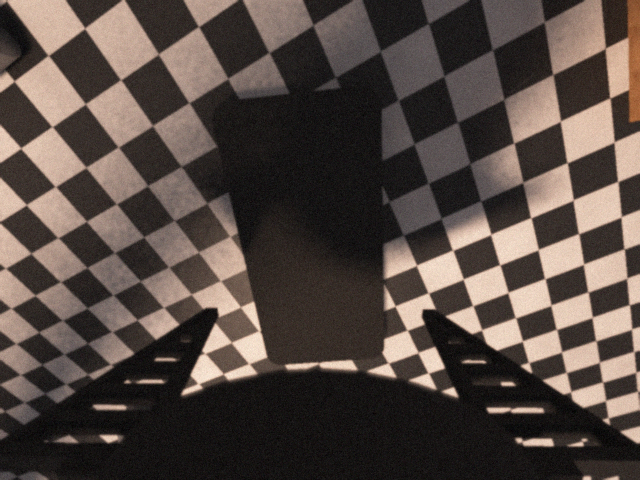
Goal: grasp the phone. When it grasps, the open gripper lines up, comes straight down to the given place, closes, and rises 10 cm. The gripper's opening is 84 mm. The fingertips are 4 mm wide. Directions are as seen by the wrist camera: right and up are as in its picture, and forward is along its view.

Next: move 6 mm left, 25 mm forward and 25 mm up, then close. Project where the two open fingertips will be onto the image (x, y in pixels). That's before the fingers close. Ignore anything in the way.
(223, 249) and (392, 250)

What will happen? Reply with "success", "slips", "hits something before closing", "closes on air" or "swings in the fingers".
success

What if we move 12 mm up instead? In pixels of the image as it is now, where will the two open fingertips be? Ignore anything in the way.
(218, 281) and (421, 282)

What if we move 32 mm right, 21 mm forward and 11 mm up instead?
(300, 278) and (473, 279)
